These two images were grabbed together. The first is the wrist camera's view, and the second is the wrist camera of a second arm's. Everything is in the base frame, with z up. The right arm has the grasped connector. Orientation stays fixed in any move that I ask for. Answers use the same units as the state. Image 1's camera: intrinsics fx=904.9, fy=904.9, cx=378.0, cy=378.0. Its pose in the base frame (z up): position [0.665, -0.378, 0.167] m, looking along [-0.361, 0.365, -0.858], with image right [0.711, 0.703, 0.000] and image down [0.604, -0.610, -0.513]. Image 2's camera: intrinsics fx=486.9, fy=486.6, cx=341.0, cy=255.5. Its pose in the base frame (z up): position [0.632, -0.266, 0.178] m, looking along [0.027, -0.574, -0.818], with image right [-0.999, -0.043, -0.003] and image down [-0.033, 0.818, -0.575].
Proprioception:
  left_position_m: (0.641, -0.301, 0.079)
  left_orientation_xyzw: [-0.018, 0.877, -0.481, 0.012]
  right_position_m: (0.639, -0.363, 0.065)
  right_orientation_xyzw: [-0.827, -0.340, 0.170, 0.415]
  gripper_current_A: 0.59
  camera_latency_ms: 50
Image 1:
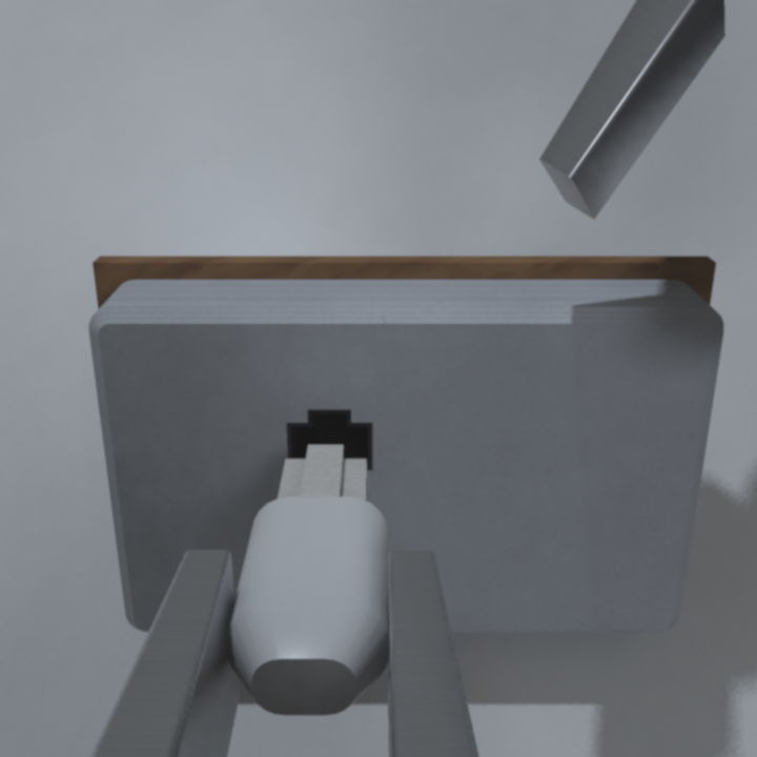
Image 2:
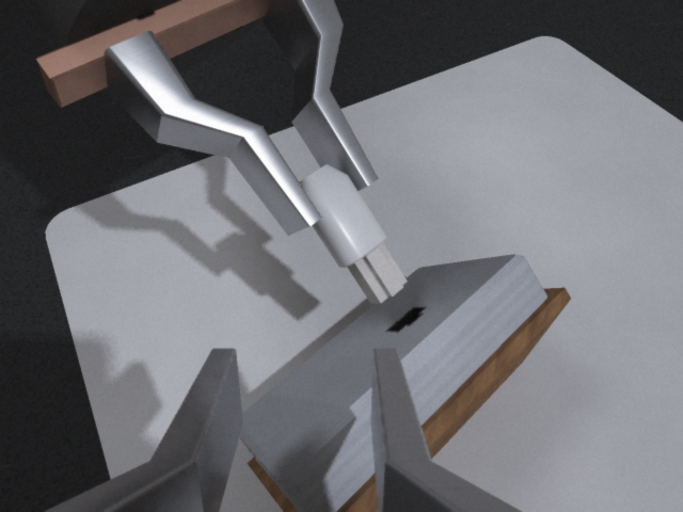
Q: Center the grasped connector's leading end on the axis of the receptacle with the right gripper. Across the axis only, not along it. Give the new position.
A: (0.639, -0.363, 0.065)
